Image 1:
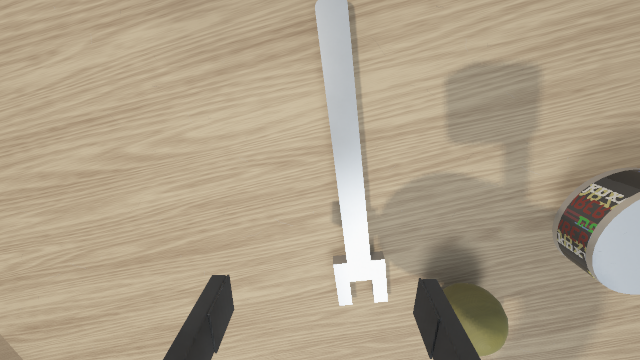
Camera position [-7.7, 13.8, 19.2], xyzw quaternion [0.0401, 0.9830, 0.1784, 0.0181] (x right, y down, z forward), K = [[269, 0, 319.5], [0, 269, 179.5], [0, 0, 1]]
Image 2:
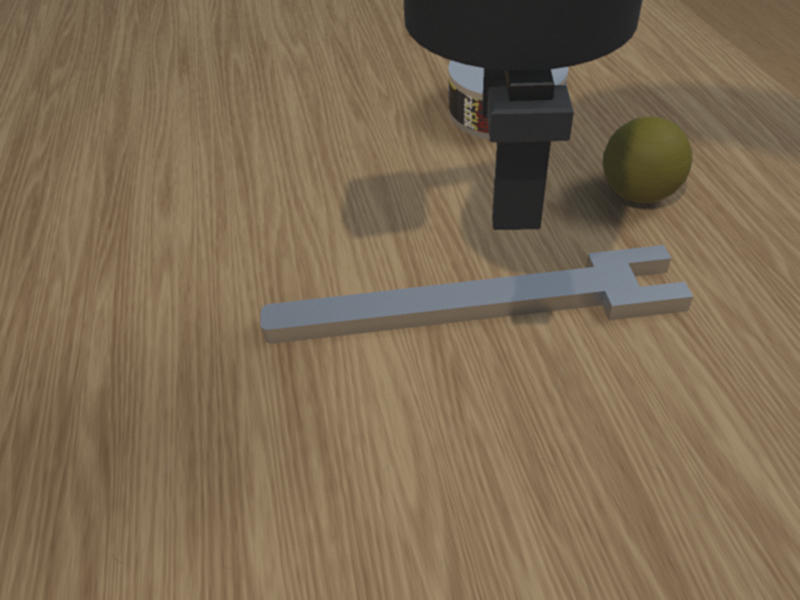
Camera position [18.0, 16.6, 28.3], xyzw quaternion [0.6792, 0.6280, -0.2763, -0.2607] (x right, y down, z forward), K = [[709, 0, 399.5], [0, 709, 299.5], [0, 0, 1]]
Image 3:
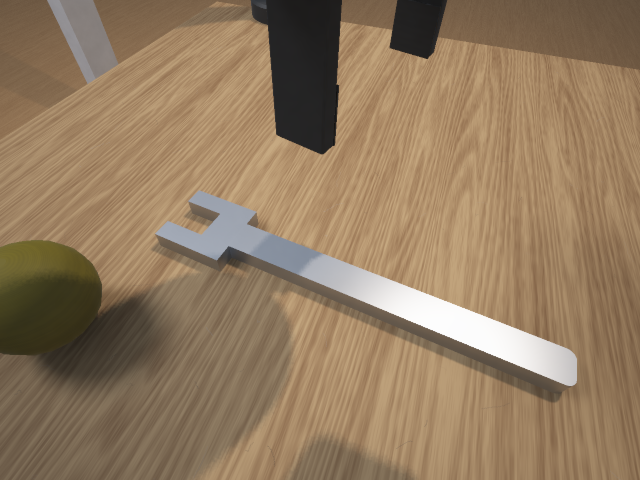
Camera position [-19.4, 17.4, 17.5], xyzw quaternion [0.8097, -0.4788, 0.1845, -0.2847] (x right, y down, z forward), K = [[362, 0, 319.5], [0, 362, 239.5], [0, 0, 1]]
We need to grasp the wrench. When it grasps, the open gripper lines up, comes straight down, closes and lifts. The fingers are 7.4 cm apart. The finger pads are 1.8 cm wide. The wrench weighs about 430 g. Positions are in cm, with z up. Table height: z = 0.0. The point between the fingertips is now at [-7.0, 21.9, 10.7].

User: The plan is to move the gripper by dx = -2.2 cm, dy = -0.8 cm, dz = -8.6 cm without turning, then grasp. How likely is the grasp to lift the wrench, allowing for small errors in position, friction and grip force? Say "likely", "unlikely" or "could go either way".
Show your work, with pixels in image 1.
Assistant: Open fingertips: [301, 189] and [409, 190]
Their height above the table: 2.1 cm
Way in: clear.
Between the pads: nothing. They close 0.9 cm short of it.
Answer: unlikely

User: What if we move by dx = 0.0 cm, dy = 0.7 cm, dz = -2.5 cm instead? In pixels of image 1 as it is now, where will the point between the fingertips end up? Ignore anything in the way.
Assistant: [325, 268]

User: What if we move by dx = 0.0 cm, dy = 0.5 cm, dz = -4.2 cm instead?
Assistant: [324, 244]

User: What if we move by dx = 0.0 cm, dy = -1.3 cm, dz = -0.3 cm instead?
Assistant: [320, 262]

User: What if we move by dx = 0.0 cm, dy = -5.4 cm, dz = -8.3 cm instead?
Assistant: [317, 126]
